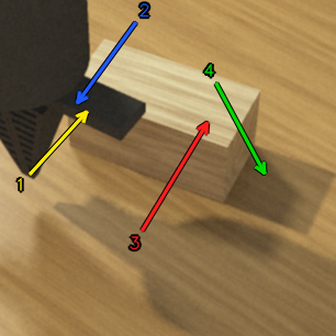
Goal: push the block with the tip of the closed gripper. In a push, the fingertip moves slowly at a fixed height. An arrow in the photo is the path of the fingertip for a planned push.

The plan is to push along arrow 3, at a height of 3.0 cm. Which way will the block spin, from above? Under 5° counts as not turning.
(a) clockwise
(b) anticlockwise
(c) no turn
b
